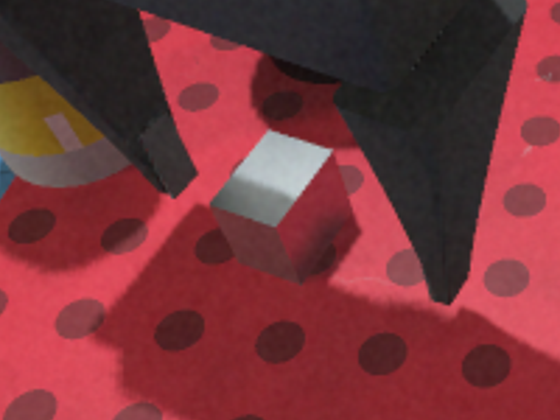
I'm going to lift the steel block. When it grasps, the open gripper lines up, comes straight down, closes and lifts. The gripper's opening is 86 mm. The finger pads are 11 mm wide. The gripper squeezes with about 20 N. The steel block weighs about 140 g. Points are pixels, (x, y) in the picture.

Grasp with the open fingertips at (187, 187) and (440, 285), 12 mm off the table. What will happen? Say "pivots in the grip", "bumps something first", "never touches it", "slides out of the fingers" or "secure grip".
secure grip
